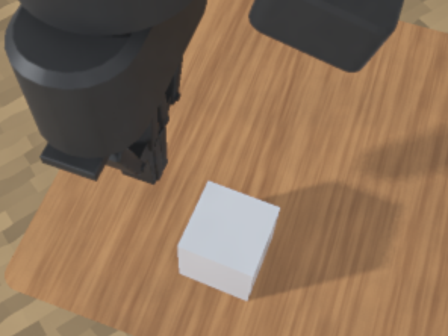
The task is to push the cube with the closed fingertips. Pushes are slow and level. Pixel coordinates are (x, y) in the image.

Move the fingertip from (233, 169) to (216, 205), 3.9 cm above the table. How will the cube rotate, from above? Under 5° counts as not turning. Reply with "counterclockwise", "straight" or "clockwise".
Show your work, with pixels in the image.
In the image, it goes mostly down.
The center of mass is at (228, 241). Projected to the push's height, it's at (229, 232).
The push's line passes left of the center of mass.
Pushing down, left of the center of mass, turns it counterclockwise.
Answer: counterclockwise
